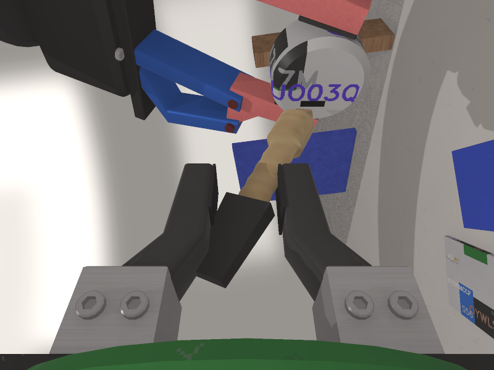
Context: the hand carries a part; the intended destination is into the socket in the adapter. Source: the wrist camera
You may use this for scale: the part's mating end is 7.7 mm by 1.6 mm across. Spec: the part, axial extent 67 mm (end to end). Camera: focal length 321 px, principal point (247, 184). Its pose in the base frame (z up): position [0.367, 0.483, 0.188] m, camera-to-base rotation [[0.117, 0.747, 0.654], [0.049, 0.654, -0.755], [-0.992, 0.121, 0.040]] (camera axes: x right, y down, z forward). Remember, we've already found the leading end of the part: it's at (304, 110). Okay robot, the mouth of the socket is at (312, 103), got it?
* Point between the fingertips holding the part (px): (246, 178)
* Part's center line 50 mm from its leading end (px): (238, 223)
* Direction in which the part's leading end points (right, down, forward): [0.45, -0.73, 0.51]
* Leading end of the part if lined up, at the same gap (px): (314, 111)
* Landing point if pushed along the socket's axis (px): (303, 102)
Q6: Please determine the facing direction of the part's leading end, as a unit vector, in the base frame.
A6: [-0.16, -0.84, -0.51]
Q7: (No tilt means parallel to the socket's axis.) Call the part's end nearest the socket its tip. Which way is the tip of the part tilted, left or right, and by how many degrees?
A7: Right, 25.6 degrees
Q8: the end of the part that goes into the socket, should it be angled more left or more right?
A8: left
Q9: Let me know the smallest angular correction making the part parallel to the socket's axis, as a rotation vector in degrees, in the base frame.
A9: [-26, 6, -2]
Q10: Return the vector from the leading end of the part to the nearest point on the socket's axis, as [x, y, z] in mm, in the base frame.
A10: [1.0, 0.0, -3.5]
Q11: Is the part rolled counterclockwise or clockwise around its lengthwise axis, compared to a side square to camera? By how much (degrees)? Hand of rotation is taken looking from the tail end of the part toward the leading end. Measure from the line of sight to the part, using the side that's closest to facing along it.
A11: Counterclockwise, 31.2°
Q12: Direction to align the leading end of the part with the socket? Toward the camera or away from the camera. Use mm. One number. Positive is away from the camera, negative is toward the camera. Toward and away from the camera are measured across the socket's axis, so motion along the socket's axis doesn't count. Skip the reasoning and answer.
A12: 2
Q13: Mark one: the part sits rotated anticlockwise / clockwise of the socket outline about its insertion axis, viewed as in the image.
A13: anticlockwise
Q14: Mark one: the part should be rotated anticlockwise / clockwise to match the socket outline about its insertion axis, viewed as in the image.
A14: clockwise
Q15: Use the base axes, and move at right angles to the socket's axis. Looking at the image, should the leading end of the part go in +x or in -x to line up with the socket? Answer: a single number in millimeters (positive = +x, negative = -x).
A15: 1
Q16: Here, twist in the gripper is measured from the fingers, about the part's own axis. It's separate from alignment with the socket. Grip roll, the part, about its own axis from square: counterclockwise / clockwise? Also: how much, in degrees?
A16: Counterclockwise, 16.5°
